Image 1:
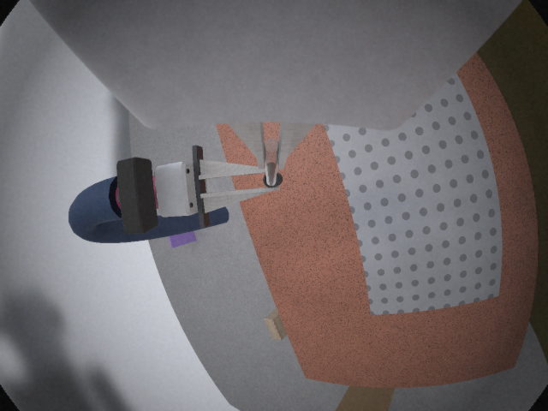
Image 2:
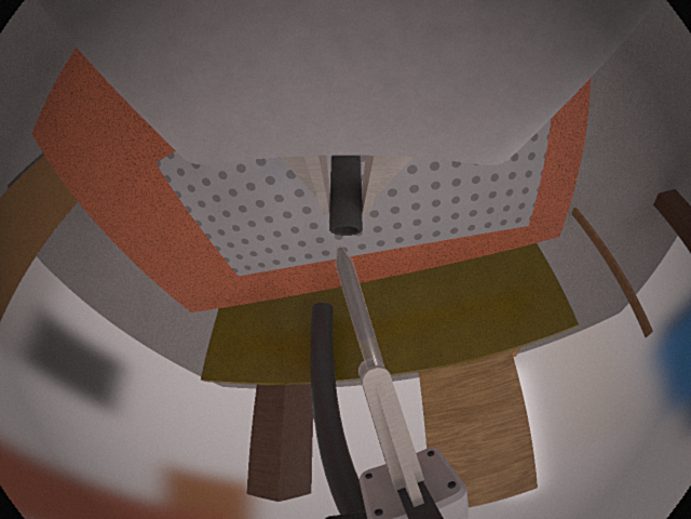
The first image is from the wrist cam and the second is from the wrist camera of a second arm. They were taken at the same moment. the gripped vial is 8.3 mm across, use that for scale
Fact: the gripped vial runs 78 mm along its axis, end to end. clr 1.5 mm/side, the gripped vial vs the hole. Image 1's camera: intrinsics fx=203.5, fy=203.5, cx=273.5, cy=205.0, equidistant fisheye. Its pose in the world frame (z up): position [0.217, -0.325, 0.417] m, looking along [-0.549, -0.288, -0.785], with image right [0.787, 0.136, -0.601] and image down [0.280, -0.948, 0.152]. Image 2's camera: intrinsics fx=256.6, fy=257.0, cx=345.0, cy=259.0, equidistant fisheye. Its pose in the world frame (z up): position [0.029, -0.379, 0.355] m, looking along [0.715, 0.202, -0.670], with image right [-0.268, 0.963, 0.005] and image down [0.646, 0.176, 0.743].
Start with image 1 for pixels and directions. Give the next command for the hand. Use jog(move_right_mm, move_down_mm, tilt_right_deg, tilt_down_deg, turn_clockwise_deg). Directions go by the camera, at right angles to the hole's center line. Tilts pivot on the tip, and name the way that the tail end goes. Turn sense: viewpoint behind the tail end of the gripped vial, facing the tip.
jog(-1.2, -3.1, -8, 18, 0)
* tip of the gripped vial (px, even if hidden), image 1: [271, 183]
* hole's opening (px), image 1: [271, 179]
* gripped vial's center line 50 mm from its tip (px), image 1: [271, 163]
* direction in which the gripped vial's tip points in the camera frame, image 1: [-0.01, 0.16, 0.99]
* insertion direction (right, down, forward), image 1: [0.13, -0.14, 0.98]
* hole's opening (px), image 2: [345, 231]
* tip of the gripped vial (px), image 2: [338, 246]
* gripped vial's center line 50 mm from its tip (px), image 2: [370, 349]
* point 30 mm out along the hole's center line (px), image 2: [346, 297]
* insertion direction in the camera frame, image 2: [0.00, -0.98, 0.21]
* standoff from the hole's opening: 7 mm
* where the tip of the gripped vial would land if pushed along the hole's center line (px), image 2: [338, 231]
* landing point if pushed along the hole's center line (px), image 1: [272, 183]

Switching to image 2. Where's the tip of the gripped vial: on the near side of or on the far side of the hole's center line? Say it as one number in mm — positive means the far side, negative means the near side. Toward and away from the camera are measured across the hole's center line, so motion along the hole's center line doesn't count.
+1

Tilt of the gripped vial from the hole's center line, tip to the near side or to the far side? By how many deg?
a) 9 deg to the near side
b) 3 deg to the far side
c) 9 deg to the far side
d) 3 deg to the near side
a

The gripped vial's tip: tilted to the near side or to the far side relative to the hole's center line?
near side

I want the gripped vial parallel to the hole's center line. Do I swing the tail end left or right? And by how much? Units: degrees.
left, 17 deg

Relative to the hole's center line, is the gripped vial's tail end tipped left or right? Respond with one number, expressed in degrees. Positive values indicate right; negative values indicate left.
+17
